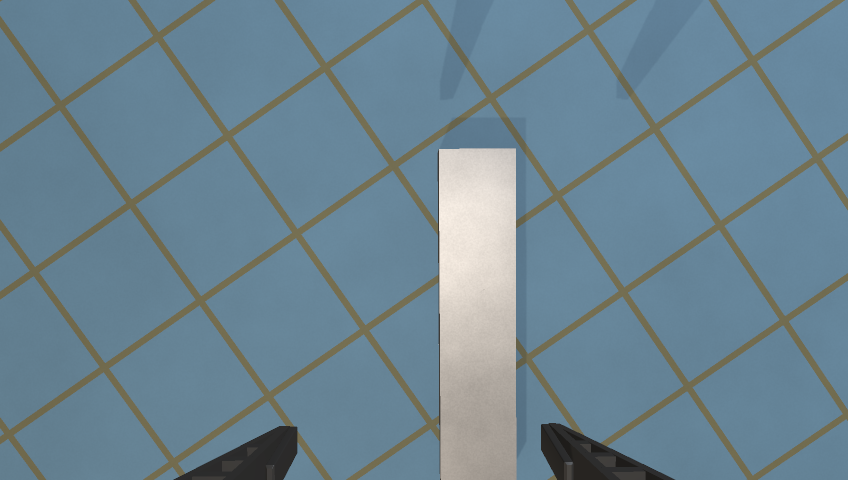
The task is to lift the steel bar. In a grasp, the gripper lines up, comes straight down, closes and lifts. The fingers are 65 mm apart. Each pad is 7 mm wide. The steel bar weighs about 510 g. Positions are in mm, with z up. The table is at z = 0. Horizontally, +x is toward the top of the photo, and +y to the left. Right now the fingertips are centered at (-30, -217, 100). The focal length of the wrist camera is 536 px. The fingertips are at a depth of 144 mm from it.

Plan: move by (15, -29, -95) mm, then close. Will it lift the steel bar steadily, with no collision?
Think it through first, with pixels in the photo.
Open fingertips: (410, 319) and (556, 318)
Their height above the table: 5 mm
Way in: clear.
The fingers overlap it by 9 mm from their tips.
Width at the pads: 32 mm
Once gripped, the pads press on it head-on.
Weight: about 510 g
Center of mass: (476, 316), 2 mm horizontally from the middle of where it's gripped
The pads can hold that.
Answer: Yes.
